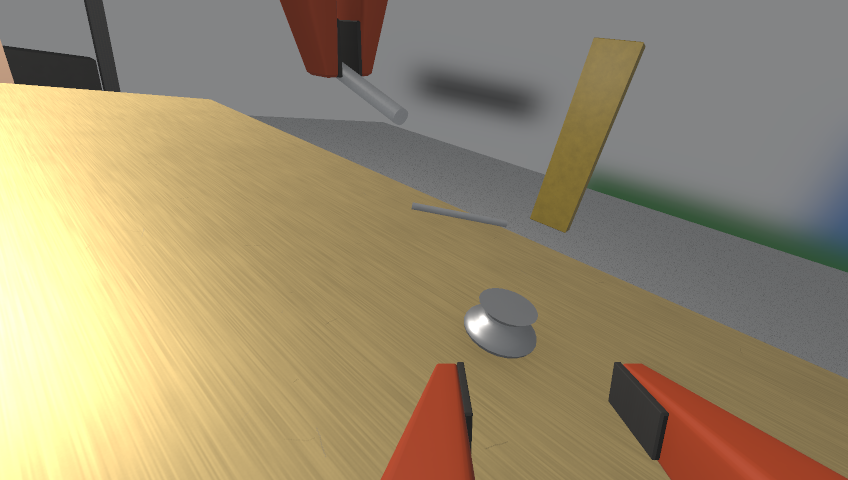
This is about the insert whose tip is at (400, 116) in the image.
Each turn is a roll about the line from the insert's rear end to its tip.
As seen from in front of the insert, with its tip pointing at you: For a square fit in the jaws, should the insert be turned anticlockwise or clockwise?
anticlockwise

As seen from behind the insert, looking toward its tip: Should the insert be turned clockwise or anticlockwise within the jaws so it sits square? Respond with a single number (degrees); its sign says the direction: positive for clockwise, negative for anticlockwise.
24

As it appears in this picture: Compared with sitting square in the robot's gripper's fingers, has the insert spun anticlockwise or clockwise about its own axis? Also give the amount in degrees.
clockwise, 24°

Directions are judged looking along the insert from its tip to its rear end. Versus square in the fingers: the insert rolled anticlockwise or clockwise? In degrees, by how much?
clockwise, 24°
